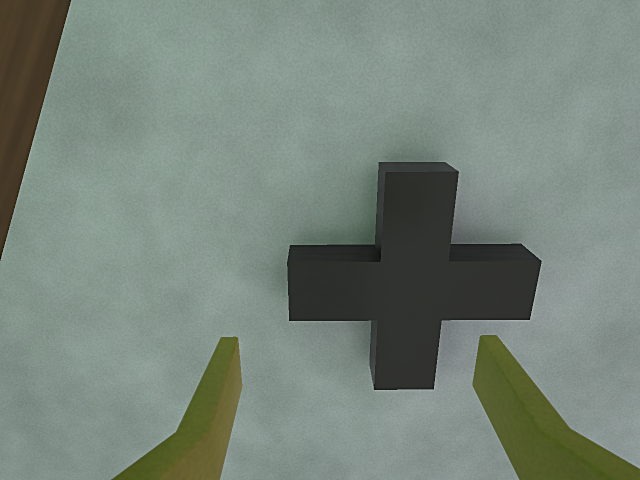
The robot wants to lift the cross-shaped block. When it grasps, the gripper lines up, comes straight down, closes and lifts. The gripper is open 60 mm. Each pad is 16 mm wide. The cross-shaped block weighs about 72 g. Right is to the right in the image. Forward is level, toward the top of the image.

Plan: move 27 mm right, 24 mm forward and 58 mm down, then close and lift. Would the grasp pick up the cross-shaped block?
No.

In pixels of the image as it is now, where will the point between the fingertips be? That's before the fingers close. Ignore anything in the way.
(421, 204)

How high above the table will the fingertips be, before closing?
21 mm

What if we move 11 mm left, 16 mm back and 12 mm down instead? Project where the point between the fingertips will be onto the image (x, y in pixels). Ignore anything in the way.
(313, 380)

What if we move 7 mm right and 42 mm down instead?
(368, 285)
